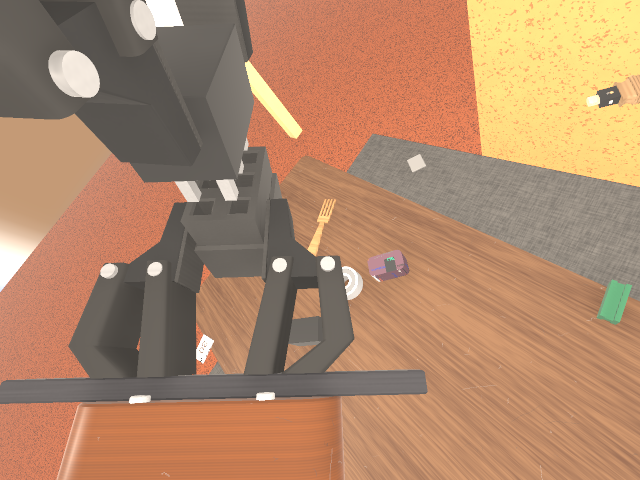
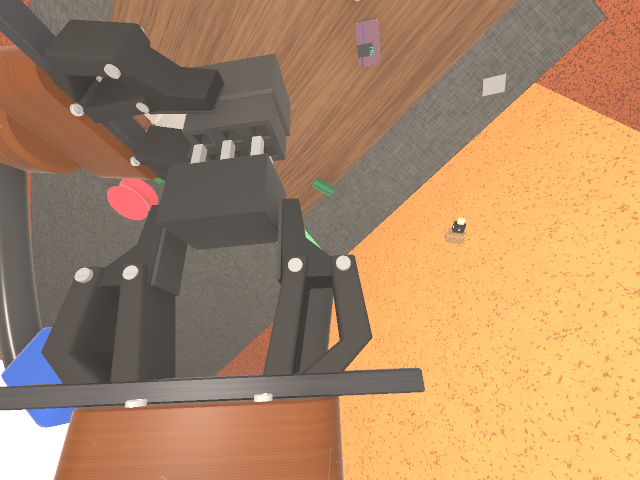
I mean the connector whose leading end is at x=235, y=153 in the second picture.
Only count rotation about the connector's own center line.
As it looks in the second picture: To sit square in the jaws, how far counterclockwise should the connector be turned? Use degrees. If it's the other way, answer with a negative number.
-7

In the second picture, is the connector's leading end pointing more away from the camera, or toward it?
away
